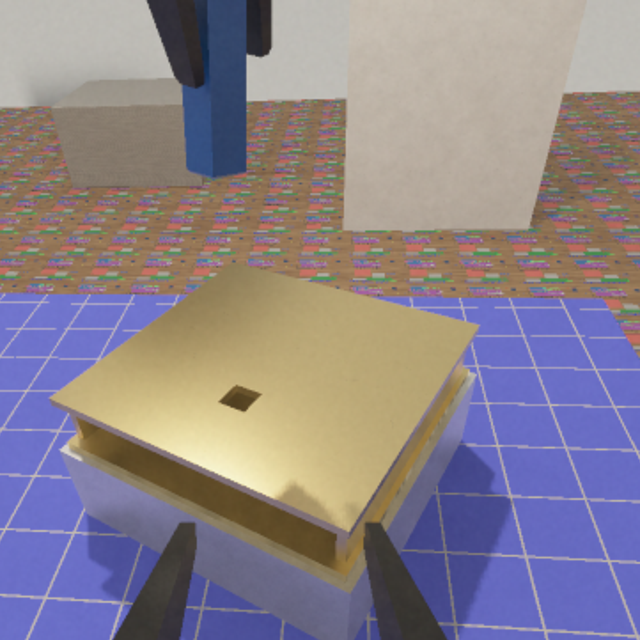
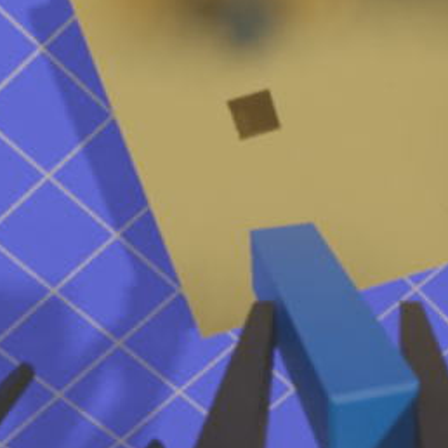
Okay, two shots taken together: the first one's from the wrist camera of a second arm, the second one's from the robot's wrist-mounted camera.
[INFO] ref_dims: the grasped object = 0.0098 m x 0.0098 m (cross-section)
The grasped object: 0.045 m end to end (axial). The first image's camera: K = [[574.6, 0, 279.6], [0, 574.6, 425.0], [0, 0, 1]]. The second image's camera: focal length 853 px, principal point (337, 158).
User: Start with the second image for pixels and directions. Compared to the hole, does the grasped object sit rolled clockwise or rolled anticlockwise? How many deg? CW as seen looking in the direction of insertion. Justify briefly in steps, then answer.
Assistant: Across its leading end, its midline runs from (253, 257) to (308, 250)
Matched to the hole, that would run from (255, 263) to (307, 243)
So it's rolled about 15° clockwise
So: Clockwise, 15°

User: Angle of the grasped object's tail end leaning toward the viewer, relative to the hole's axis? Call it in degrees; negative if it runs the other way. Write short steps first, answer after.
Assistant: Leading end at (281, 253)
30 mm back along its center line: (335, 356)
If it were straight, that would be at (301, 368)
The difference has a component of 4.1 px toward the viewer
At about 6.97 px/mm, that's 4.1 / 6.97 = 0.6 mm
Its tail end leans asin(0.6 / 30) = 1° that way, so its leading end points away from the viewer
So: 1

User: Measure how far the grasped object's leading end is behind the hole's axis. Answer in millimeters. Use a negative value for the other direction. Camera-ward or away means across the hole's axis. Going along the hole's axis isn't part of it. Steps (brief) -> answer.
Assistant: The second image: leading end at (281, 253), hole at (254, 114)
The first image: leading end at (216, 173), hole at (240, 398)
Let g be the gap along the axis, d the offset away from the second image's camera, and s the offset to the right in the second image
s ≈ 0.8 mm
In the second image it looks 21.6 mm out along the axis: 0.31 g + 0.95 d - 0.01 s = 21.6
In the first image it looks 52.2 mm out along the axis: 0.77 g - 0.46 d + 0.44 s = 52.2
Solving: g = 67.7 mm, d = 0.6 mm
So: 0.6

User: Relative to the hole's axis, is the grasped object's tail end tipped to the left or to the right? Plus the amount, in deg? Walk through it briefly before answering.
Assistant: Leading end at (281, 253)
30 mm back along its center line: (335, 356)
If it were straight, that would be at (301, 368)
The difference has a component of 36.0 px to the right
At about 8.31 px/mm, that's 36.0 / 8.31 = 4.3 mm
Its tail end leans asin(4.3 / 30) = 8° that way, so its leading end points to the left
So: Right, 8°

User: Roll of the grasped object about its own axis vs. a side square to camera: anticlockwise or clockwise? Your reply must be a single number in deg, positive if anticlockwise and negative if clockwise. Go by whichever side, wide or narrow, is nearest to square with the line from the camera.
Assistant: -23

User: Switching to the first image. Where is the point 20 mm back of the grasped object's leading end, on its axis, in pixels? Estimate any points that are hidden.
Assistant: (213, 72)

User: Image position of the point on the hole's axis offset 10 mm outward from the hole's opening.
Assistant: (237, 372)

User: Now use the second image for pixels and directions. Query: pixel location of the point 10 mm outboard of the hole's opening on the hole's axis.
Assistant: (256, 129)

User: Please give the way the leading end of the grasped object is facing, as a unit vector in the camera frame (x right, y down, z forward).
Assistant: [-0.28, -0.31, 0.91]

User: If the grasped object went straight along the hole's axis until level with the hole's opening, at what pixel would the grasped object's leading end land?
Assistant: (257, 116)

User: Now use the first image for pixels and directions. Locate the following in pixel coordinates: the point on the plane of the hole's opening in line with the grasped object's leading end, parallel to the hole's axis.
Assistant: (242, 397)

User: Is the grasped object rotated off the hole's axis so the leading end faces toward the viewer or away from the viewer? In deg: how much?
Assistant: Toward, 7°

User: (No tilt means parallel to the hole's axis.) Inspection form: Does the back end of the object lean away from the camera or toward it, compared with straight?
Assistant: The back end leans 7° away from the camera.

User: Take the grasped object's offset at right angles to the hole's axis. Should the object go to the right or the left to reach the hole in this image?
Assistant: The left

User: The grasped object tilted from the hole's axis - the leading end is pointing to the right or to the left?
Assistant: Left

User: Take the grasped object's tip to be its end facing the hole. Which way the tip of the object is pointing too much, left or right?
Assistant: It points too much to the left.
